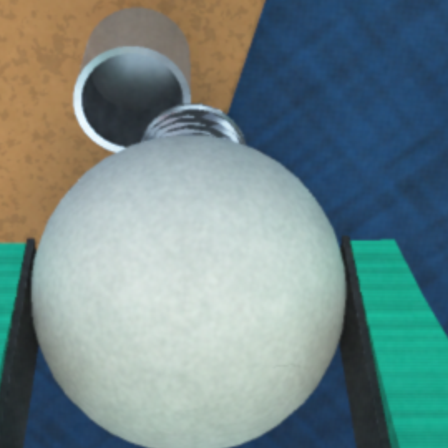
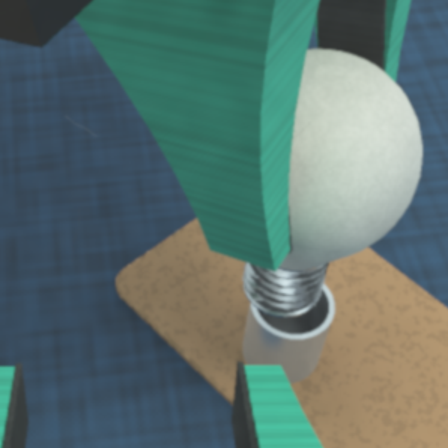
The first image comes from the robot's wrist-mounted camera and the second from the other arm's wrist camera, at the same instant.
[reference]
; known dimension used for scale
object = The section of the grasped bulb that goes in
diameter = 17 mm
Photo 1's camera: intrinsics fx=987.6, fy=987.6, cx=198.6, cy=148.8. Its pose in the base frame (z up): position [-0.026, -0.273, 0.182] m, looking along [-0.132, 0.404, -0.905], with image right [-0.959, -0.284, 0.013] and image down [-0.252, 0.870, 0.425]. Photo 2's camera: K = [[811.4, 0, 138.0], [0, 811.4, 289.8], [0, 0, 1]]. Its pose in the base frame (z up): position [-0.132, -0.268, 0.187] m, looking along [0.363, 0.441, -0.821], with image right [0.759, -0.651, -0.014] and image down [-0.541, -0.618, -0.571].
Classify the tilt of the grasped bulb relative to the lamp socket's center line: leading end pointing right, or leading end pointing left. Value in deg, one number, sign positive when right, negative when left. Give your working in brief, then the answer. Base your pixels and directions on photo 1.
Leading end at (193, 151)
50 mm back along its center line: (186, 348)
If it were straight, that would be at (197, 348)
The difference has a component of 10.5 px left
At about 9.21 px/mm, that's 10.5 / 9.21 = 1.1 mm
Its rear end leans asin(1.1 / 50) = 1° that way, so its leading end points right
Answer: 1
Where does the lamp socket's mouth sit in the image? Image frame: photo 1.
(132, 101)
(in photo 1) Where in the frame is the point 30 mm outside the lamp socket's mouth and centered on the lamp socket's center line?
(122, 181)
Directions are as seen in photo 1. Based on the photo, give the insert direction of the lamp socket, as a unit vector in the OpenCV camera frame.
[-0.01, -0.42, 0.91]
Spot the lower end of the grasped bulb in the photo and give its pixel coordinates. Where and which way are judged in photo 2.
(280, 287)
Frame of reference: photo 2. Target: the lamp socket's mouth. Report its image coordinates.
(292, 303)
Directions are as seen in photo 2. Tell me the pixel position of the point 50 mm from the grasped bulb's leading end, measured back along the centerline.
(323, 108)
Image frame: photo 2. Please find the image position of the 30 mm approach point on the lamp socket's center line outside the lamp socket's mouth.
(312, 223)
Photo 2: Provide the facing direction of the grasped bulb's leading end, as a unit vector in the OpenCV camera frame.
[0.00, 0.59, 0.81]
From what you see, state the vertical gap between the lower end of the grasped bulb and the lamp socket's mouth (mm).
18.8 mm
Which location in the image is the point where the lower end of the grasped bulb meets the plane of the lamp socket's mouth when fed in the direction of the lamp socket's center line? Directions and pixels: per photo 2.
(270, 333)
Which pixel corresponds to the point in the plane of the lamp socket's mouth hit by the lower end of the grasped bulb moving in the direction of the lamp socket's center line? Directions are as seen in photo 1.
(192, 104)
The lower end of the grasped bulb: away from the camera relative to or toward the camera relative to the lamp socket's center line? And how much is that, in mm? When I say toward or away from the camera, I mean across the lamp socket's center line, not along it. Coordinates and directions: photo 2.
toward, 9.8 mm
